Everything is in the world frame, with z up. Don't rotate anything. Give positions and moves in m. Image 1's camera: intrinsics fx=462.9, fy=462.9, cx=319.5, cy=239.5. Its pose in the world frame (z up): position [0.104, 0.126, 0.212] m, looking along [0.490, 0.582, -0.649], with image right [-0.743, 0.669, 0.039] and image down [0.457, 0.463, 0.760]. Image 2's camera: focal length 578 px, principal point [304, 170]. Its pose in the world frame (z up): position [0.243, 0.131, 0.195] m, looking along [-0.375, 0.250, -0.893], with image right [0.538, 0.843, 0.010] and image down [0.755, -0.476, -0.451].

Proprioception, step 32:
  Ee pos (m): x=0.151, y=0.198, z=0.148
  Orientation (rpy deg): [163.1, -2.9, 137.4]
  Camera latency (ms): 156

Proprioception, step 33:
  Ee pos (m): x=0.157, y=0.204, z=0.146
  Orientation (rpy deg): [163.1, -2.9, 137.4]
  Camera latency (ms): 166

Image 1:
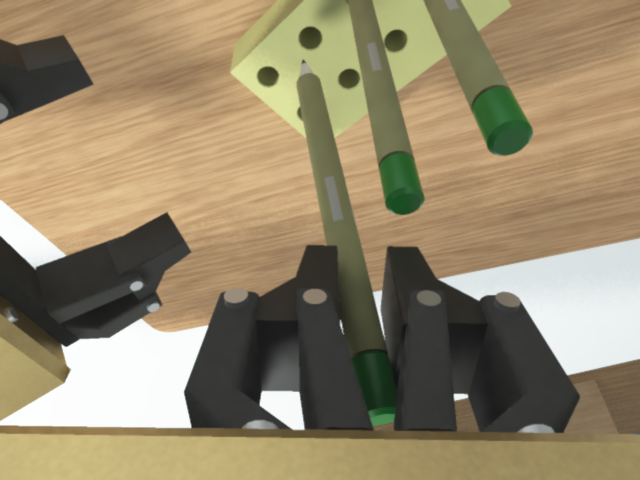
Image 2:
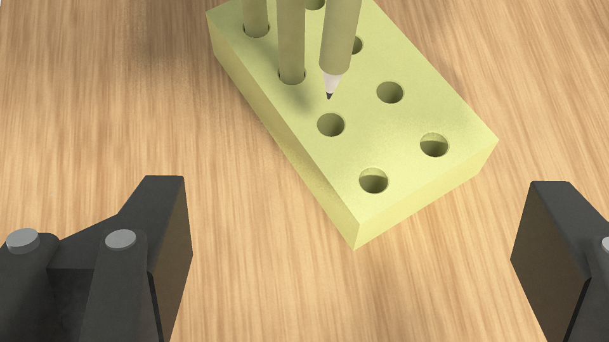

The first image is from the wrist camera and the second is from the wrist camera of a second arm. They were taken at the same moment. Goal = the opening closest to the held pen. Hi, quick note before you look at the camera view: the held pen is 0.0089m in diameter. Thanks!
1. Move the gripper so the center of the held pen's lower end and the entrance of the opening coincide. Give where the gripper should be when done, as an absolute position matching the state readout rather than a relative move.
x=0.155, y=0.207, z=0.126
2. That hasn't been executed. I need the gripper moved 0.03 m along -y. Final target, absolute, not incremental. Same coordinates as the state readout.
x=0.157, y=0.174, z=0.146
